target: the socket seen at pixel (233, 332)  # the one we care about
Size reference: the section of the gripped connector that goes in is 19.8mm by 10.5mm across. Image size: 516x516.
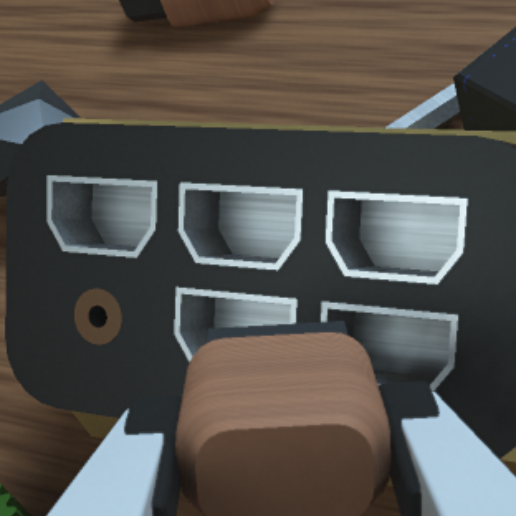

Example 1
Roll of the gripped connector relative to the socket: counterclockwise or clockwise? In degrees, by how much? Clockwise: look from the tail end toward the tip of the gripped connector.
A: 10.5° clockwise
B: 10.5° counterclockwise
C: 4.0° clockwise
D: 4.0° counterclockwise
D
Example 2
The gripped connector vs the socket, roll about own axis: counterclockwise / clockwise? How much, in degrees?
4.0° counterclockwise
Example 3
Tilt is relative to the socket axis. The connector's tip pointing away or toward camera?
away
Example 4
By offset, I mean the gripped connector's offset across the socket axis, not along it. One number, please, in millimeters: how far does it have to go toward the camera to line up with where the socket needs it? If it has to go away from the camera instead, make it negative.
-15 mm
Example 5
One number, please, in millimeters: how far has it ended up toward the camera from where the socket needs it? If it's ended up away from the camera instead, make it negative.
+15 mm
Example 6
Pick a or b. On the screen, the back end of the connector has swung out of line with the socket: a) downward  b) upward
a
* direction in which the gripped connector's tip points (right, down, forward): [-0.02, -0.33, 0.94]
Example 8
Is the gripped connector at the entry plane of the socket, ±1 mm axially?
no
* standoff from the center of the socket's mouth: 17 mm
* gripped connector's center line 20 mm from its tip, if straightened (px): (214, 376)
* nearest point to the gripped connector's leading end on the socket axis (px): (182, 343)
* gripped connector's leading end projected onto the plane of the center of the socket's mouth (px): (322, 345)
